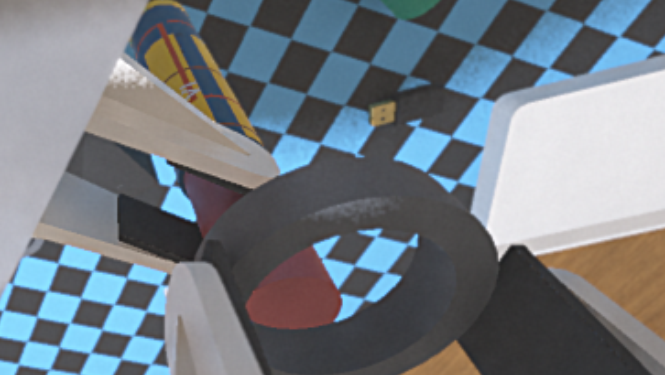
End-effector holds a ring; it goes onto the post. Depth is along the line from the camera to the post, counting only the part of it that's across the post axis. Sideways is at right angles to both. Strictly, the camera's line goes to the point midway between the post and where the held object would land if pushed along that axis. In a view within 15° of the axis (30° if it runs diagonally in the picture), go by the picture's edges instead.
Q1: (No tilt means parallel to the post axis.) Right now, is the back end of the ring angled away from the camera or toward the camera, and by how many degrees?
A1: Toward the camera, 2 degrees
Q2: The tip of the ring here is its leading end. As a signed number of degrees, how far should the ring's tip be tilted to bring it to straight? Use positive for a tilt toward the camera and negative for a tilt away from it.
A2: +2°
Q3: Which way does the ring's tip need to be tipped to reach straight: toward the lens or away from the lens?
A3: Toward the lens, by 2°.
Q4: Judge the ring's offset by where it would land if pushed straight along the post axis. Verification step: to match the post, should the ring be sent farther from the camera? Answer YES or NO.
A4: YES
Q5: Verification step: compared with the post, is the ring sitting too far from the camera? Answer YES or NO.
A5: NO
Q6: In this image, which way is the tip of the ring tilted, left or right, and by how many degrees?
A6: Left, 2 degrees
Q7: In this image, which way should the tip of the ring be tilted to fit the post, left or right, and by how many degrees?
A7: Right, 2 degrees
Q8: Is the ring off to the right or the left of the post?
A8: It's off to the right.
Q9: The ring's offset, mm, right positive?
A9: 8.5 mm
